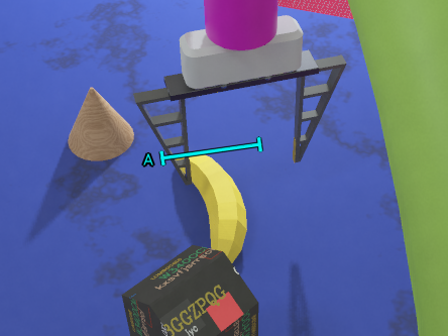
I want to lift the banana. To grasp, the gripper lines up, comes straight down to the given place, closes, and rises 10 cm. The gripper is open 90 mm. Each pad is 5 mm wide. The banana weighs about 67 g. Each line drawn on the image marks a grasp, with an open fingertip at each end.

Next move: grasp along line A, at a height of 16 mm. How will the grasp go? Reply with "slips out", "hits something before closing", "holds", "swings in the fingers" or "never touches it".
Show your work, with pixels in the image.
Open fingertips: (162, 158) and (259, 144)
Way in: clear.
The fingers overlap it by 5 mm from their tips.
They meet a corner or a slope.
That's too steep for friction to hold.
Answer: slips out
